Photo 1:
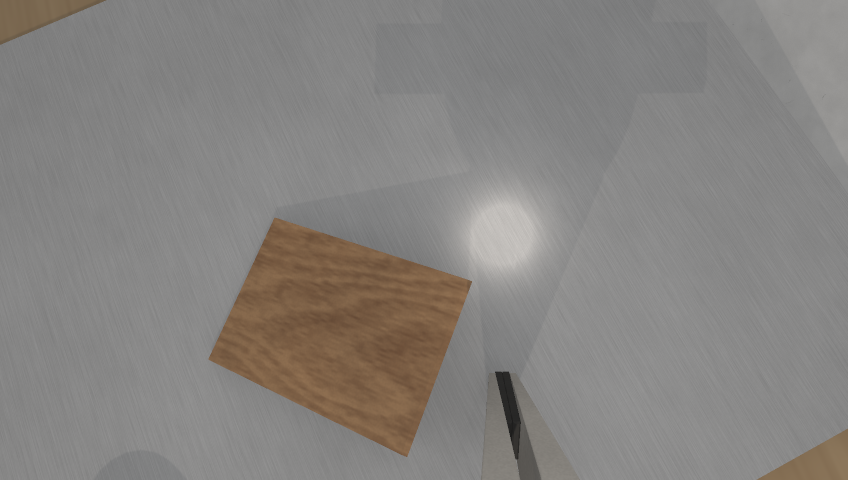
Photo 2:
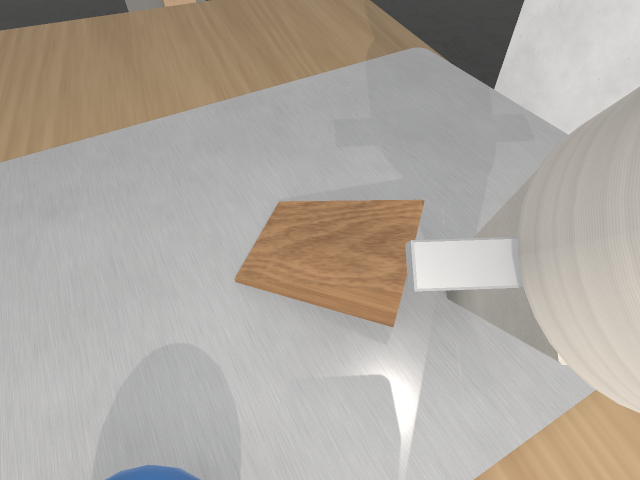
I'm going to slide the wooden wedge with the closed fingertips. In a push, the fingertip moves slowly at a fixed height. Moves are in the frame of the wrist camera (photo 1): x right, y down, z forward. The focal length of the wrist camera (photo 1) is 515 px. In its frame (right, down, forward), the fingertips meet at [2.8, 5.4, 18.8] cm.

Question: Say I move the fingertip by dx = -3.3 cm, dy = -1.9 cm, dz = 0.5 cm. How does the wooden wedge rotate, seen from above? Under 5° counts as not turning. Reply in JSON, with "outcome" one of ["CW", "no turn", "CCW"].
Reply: {"outcome": "CCW"}
